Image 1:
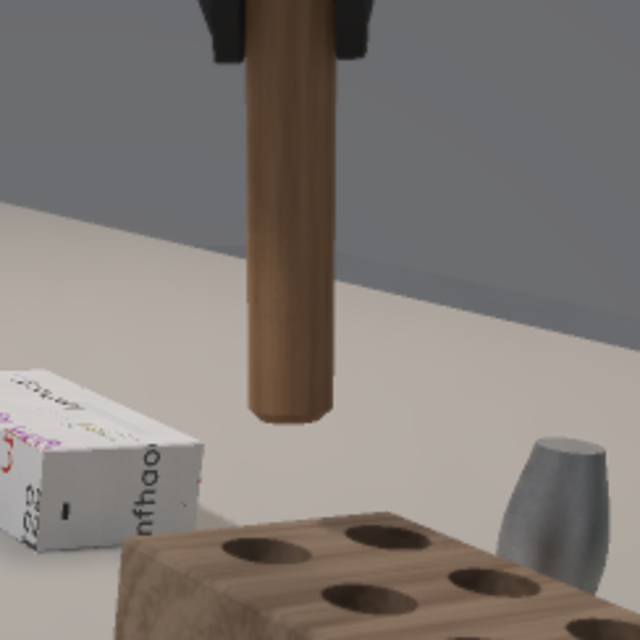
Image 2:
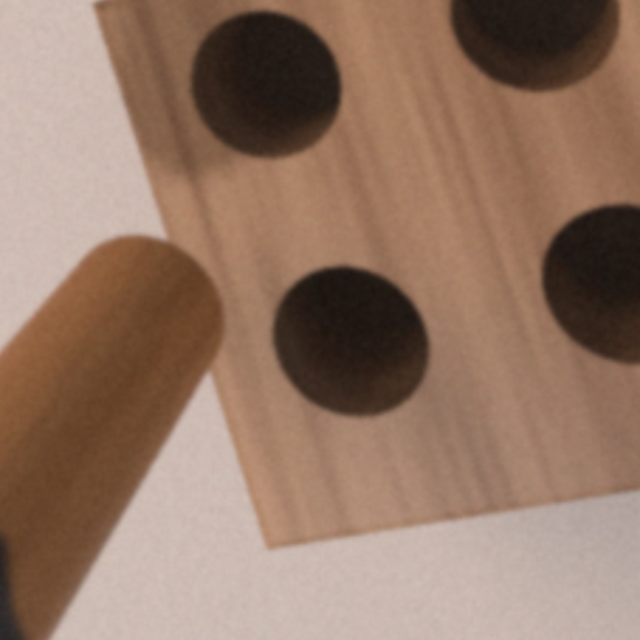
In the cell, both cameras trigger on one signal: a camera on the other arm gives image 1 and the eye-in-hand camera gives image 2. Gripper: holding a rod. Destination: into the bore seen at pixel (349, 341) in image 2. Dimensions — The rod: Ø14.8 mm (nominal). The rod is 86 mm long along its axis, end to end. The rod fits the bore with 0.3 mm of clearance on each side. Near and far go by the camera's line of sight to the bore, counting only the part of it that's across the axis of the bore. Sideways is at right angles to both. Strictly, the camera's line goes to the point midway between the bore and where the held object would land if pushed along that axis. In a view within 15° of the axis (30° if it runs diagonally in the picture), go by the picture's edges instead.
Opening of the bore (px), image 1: (266, 550)
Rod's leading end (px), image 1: (290, 418)
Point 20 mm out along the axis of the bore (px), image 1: (280, 435)
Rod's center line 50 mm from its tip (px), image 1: (290, 117)
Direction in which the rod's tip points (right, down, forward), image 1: [0.04, 0.94, 0.34]
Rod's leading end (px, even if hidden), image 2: (151, 303)
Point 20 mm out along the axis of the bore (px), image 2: (325, 407)
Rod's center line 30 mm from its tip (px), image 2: (45, 448)
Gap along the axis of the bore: 0.019 m
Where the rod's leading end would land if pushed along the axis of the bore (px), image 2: (192, 253)
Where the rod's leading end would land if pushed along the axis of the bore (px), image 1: (277, 524)
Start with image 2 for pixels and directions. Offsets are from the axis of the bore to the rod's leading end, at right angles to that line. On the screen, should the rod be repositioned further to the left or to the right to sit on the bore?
It should be repositioned further to the right.
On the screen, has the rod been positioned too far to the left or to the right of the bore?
It has been positioned too far to the left.
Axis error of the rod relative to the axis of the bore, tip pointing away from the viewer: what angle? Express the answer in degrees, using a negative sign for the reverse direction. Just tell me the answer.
-7
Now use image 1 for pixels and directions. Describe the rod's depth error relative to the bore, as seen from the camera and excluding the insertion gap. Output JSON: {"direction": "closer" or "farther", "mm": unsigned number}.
{"direction": "farther", "mm": 17}
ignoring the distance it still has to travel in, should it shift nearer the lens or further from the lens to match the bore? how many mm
nearer the lens, 17 mm
